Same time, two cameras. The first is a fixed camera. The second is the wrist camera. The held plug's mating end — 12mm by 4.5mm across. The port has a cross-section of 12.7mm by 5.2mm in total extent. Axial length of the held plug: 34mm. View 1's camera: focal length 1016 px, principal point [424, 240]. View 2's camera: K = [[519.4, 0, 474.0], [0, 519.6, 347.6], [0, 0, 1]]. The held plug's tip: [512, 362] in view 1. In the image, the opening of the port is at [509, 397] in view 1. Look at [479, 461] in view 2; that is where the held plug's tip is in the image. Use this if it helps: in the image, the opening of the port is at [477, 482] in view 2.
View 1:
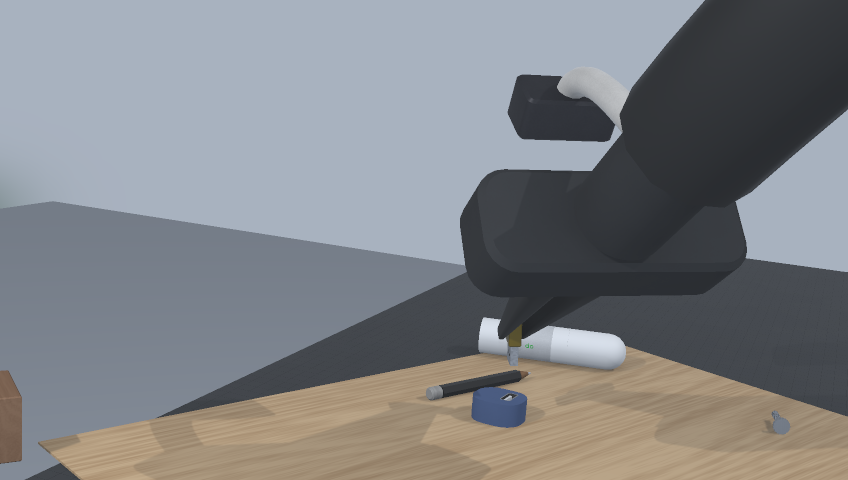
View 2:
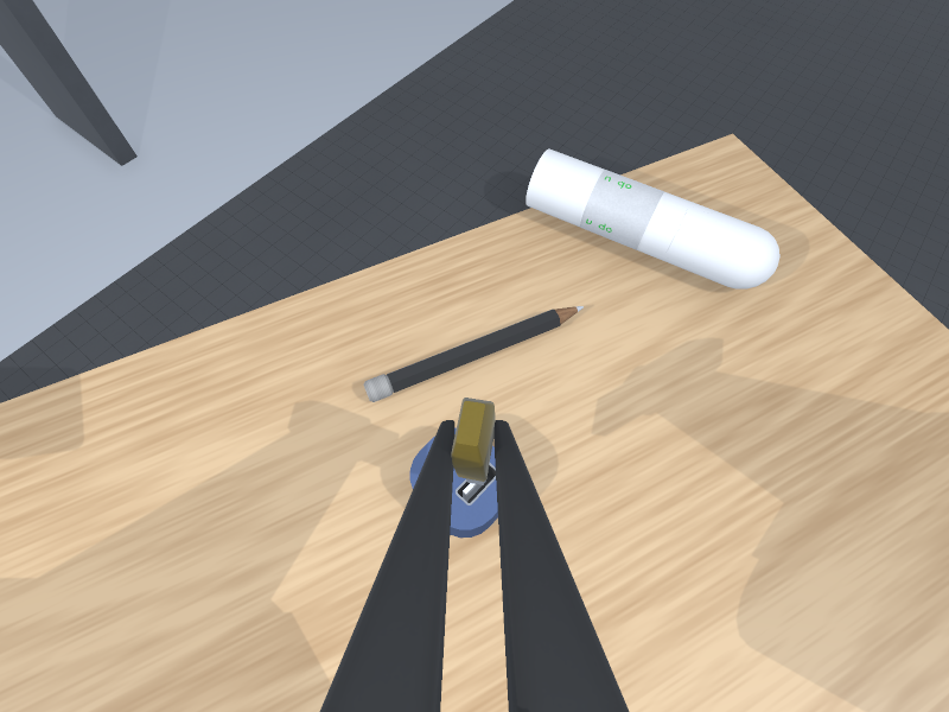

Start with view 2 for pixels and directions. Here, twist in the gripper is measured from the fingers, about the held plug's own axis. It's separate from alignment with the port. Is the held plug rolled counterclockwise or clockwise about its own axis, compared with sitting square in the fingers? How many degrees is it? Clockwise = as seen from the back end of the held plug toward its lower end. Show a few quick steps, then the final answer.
Across its lower end, its midline runs from [471, 459] to [487, 462]
Square in the fingers, that would run from [471, 461] to [488, 461]
So it's rolled about 11° clockwise
Answer: Clockwise, 11°
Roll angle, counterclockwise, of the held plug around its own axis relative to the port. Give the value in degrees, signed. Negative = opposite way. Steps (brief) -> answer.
Across its lower end, its midline runs from [471, 459] to [487, 462]
Matched to the port, that would run from [473, 455] to [485, 467]
So it's rolled about 32° counterclockwise
Answer: 32
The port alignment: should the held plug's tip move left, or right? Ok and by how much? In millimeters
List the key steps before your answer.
Lower end at [479, 461], port at [477, 482]
Gap along the axis ≈ 20.7 mm
Pushed straight in, it lands at [477, 482]
Its miss has a component of 0.1 px right
Scale that way ≈ 3.36 px/mm
Offset = 0.1 / 3.36 = 0.0 mm
Answer: 0.0 mm
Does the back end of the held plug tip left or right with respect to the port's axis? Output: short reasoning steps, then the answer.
Lower end at [479, 461]
30 mm back along its center line: [472, 429]
If it were straight, that would be at [483, 418]
The difference has a component of 10.2 px left
At about 4.72 px/mm, that's 10.2 / 4.72 = 2.2 mm
Its back end leans asin(2.2 / 30) = 4° that way, so its lower end points right
Answer: Left
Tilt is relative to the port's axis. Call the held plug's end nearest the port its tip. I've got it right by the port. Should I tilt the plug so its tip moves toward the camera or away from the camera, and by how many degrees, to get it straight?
Tip toward the camera, 5°
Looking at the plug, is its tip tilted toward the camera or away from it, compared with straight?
away
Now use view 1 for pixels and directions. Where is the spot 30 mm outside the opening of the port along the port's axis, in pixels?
[513, 346]
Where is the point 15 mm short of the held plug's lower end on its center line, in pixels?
[513, 337]
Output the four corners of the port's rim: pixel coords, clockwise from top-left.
[500, 398], [509, 393], [517, 395], [508, 400]
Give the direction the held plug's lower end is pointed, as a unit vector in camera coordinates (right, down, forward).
[-0.02, 0.96, 0.27]
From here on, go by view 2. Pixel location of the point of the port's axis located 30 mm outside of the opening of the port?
[480, 449]
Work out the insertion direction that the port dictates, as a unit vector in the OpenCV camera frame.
[-0.02, 0.49, 0.87]
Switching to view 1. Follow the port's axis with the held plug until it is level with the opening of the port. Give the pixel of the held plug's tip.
[509, 397]
